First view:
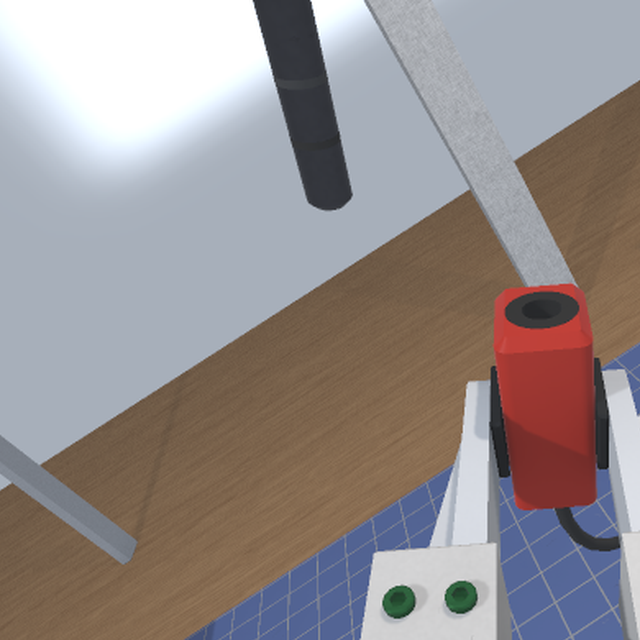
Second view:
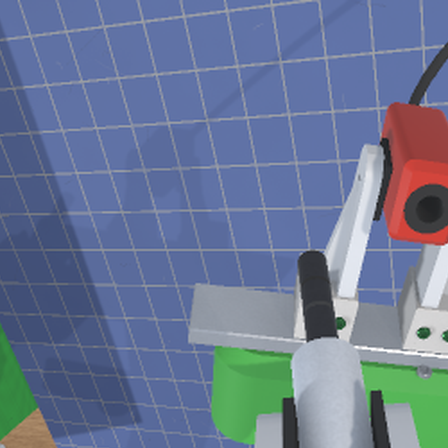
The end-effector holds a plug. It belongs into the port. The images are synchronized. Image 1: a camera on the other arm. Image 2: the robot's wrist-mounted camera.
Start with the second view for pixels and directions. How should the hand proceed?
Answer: Swing the plug's rear end 10° to the near side, pivoting on its tip. Shift the plug 28 mm right and 7 mm to the far side. Then push it straight in.
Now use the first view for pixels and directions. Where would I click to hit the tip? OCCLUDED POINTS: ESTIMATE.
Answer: [331, 202]
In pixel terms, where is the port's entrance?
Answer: [541, 309]
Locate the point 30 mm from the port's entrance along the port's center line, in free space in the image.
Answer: [526, 120]
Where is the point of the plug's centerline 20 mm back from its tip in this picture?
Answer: [293, 48]
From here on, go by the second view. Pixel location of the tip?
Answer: [311, 259]
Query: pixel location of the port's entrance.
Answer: [429, 209]
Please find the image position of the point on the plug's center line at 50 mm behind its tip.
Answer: [336, 446]
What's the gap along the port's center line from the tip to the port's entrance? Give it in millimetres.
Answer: 22 mm
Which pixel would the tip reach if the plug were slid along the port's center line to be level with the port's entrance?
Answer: [308, 210]
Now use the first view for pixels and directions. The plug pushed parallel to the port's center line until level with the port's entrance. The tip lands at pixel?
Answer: [368, 337]
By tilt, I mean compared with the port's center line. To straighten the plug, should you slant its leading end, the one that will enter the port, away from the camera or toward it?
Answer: toward
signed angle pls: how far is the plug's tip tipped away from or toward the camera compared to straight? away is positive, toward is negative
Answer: +9°
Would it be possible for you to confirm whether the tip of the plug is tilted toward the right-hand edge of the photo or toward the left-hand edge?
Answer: It is tilted toward the left-hand edge.
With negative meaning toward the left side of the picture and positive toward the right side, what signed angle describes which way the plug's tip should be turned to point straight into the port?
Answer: +3°
